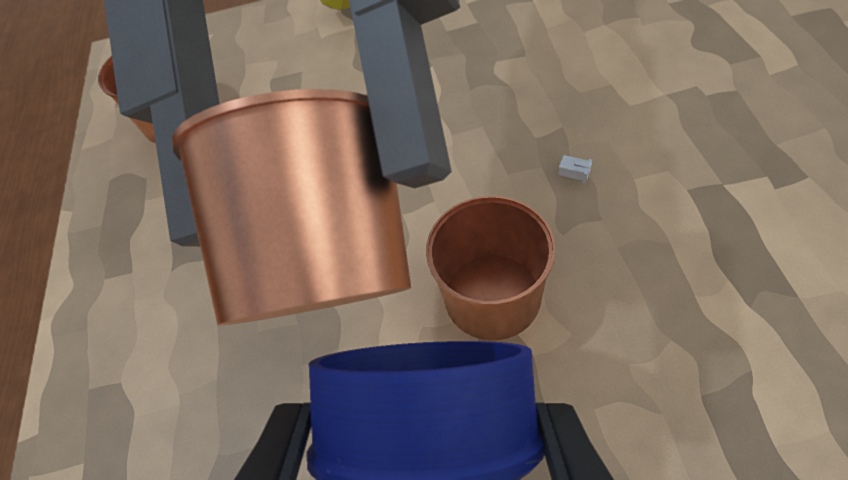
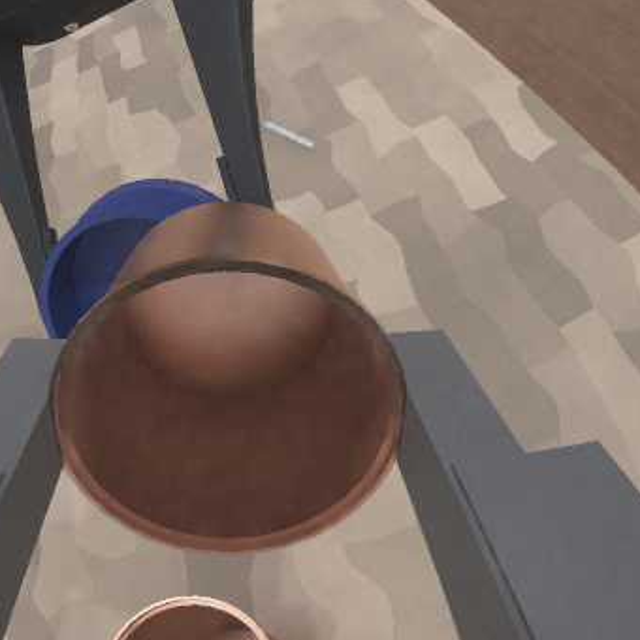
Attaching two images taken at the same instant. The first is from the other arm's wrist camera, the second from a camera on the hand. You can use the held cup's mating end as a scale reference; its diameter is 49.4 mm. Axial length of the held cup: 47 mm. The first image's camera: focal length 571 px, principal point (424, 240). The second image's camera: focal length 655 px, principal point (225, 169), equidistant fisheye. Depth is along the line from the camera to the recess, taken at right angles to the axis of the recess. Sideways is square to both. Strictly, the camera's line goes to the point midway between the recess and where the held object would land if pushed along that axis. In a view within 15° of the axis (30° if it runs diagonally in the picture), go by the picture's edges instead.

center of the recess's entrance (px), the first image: (420, 354)
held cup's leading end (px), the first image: (317, 306)
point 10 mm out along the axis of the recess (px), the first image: (418, 315)
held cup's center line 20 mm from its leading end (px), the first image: (304, 231)
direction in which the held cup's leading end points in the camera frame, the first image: [0.20, 0.97, -0.12]
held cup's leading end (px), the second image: (228, 309)
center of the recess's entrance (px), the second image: (142, 314)
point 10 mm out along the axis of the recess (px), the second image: (131, 332)
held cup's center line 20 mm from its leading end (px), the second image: (228, 351)
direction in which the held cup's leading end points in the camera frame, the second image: [0.00, -0.21, 0.98]
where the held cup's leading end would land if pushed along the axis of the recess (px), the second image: (236, 285)
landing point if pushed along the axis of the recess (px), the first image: (320, 360)
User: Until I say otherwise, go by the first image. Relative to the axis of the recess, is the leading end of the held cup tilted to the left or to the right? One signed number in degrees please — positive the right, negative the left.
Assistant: 8
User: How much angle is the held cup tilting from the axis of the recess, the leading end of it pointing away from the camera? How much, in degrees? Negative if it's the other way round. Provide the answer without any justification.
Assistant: -4
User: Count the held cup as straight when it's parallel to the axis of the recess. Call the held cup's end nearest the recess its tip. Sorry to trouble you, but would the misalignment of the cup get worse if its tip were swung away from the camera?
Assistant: No
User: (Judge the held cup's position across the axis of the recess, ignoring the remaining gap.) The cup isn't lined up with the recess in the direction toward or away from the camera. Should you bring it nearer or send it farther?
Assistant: Nearer
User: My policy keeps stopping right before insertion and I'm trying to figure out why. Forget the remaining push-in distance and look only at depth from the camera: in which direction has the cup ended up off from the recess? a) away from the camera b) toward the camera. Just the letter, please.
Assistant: a
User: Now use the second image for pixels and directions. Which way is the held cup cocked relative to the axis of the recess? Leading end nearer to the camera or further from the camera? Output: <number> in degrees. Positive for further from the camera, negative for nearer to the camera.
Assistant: 4
